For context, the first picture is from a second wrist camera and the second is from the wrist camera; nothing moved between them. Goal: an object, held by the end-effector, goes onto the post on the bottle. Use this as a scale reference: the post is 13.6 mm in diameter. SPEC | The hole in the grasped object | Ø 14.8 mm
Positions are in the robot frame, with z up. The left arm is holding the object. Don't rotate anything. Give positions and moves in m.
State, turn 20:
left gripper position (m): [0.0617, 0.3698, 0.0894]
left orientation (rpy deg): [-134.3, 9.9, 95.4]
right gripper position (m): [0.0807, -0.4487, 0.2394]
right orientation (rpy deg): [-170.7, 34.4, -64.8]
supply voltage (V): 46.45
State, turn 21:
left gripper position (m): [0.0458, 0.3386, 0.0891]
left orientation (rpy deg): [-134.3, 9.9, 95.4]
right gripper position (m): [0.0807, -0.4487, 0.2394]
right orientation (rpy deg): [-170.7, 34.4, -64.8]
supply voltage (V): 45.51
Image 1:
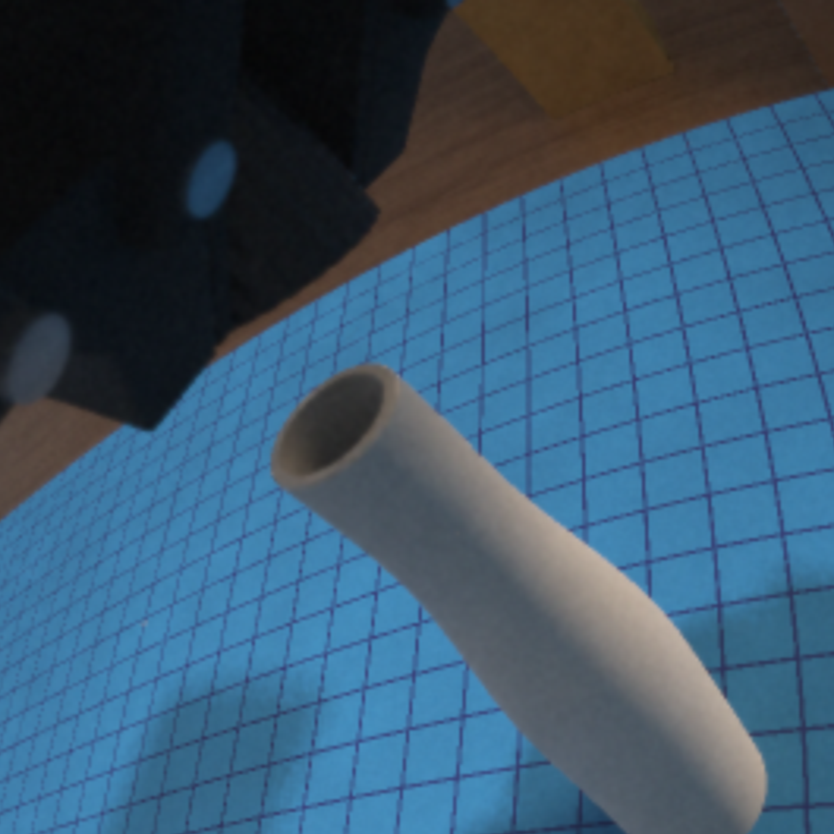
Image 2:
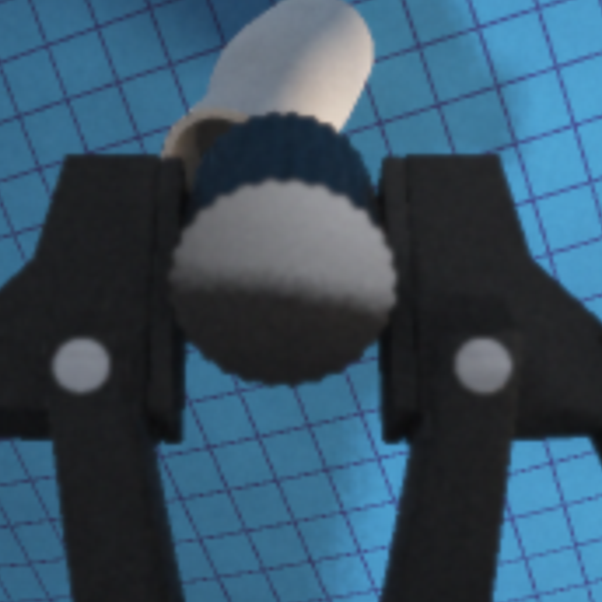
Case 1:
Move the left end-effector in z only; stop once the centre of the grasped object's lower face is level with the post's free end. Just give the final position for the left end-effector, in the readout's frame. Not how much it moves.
[0.0458, 0.3386, 0.0788]

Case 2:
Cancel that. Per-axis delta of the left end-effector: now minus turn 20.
[-0.0159, -0.0312, -0.0003]

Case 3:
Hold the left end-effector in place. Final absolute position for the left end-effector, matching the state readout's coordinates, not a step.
[0.0458, 0.3386, 0.0891]
